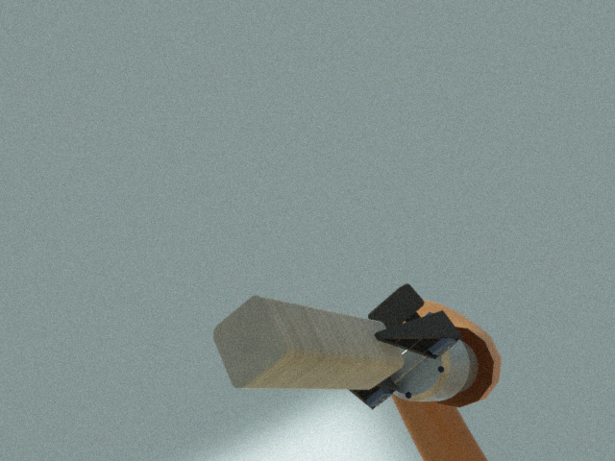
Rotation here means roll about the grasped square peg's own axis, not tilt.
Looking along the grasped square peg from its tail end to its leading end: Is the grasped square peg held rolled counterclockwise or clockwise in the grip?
Counterclockwise
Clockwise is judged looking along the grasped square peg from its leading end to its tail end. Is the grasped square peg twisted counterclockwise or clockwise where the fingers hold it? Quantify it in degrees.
4° clockwise
